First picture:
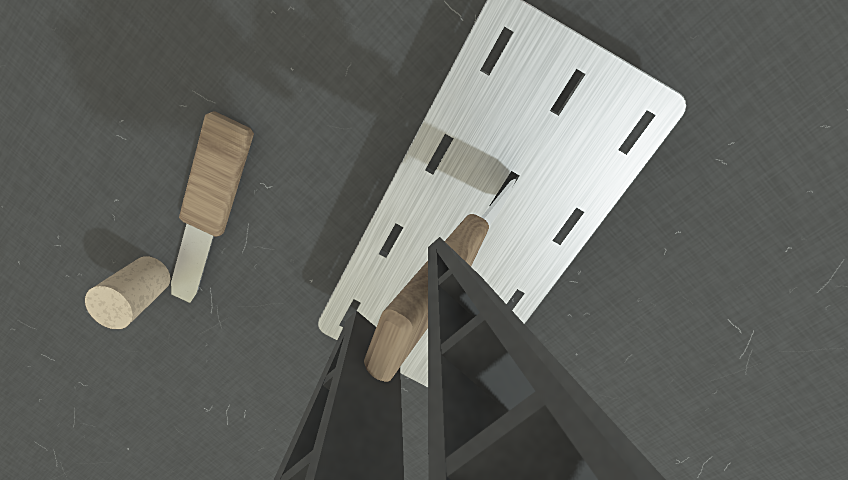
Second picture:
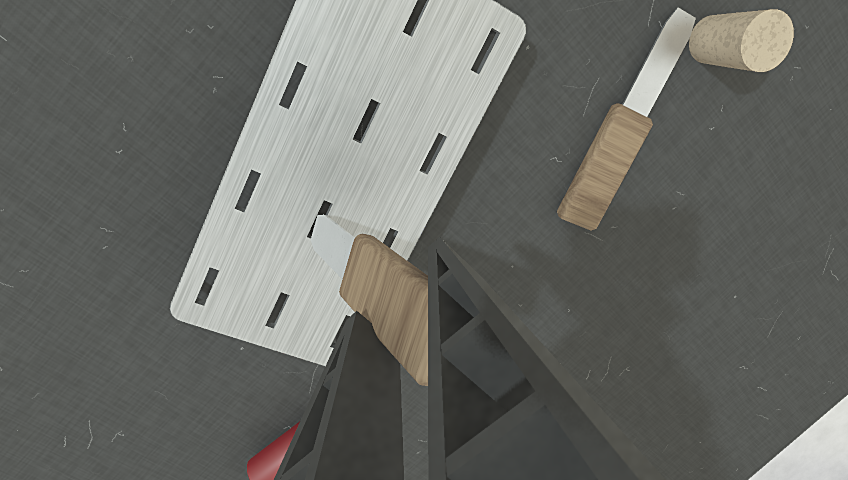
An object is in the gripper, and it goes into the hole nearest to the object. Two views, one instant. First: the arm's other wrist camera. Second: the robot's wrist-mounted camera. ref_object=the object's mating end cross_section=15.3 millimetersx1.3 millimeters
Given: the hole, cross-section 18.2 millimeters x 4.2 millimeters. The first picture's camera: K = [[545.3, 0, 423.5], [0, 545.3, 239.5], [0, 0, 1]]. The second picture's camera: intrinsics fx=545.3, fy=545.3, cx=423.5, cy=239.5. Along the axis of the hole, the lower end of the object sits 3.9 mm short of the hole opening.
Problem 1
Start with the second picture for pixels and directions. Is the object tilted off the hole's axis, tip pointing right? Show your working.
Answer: Tip at (314, 227)
50 mm back along its center line: (356, 265)
If it were straight, that would be at (317, 277)
The difference has a component of 39.8 px right
At about 2.97 px/mm, that's 39.8 / 2.97 = 13.4 mm
Its tail end leans asin(13.4 / 50) = 16° that way, so its tip points left
Answer: No
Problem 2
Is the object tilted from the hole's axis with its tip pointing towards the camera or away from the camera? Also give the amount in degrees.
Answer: 3° away
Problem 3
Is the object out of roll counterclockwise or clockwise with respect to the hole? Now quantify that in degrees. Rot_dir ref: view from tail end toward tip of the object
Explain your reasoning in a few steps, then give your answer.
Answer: Across its tip, its midline runs from (311, 240) to (318, 215)
Matched to the hole, that would run from (309, 239) to (319, 215)
So it's rolled about 7° counterclockwise
Answer: 7° counterclockwise
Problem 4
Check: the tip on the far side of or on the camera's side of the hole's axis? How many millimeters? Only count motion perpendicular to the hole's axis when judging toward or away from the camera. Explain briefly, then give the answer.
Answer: The second picture: tip at (314, 227), hole at (319, 220)
The first picture: tip at (510, 190), hole at (504, 191)
Let g be the gap along the axis, d the offset away from the second picture's camera, and s the offset to the right in the second picture
s ≈ -2.3 mm
In the second picture it looks 2.9 mm out along the axis: 0.32 g + 0.95 d + 0.01 s = 2.9
In the first picture it looks -0.3 mm out along the axis: 0.33 g - 0.94 d - 0.04 s = -0.3
Solving: g = 3.9 mm, d = 1.8 mm
Answer: 1.8 mm to the far side
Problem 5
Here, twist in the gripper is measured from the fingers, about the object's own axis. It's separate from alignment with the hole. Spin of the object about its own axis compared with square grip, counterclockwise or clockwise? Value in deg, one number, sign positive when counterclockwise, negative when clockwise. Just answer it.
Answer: 23
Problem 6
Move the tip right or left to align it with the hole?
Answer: Right
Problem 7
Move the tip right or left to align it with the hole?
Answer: Right
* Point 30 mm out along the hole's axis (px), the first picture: (503, 217)
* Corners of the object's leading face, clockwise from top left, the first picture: (514, 178), (516, 179), (505, 201), (504, 201)
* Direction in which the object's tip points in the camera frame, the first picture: [0.40, -0.43, 0.81]
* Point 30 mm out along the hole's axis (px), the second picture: (321, 246)
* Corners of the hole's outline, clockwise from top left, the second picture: (323, 200), (333, 203), (315, 240), (306, 237)
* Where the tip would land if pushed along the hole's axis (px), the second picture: (314, 224)
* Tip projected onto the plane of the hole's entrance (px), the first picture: (510, 187)
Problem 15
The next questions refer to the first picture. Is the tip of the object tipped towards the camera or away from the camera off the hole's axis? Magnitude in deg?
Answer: 2° towards
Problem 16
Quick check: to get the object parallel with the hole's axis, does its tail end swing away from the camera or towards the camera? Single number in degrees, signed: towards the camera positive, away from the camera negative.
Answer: 2
